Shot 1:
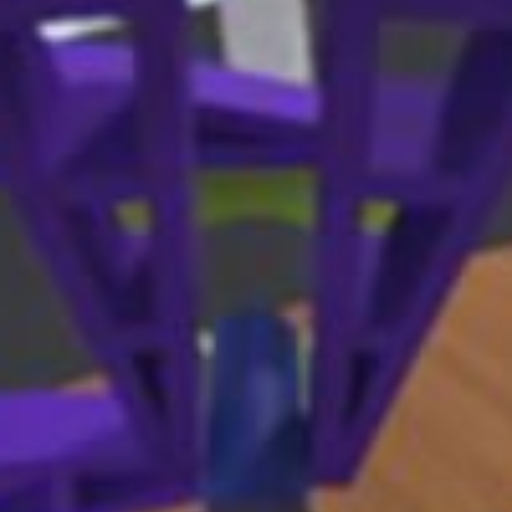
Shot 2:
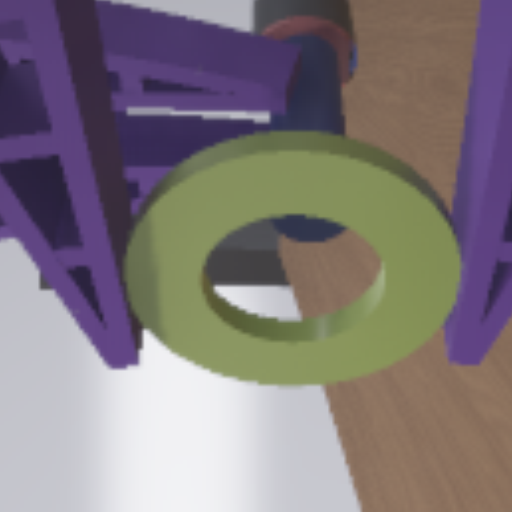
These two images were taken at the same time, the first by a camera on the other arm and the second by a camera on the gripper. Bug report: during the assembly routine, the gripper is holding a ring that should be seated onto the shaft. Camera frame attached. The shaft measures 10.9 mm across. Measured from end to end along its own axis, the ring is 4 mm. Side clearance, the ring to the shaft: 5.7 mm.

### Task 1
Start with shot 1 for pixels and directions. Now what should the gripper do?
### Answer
It's lined up and straight, so guide it straight on.
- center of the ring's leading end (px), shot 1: (255, 292)
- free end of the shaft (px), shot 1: (256, 346)
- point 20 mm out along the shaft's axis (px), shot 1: (256, 272)
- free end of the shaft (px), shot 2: (311, 213)
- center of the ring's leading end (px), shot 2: (292, 259)
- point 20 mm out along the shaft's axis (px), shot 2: (316, 318)
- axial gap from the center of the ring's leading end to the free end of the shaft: 9.4 mm
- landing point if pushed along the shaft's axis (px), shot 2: (291, 213)
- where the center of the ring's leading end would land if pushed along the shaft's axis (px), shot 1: (255, 328)

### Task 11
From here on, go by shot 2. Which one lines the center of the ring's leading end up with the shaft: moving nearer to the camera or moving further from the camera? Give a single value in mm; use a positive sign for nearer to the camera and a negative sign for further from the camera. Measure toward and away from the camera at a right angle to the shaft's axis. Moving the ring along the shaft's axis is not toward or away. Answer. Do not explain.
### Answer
-0.1

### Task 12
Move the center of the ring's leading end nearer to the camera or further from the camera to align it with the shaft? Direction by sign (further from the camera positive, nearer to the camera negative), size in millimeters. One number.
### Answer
+0.1
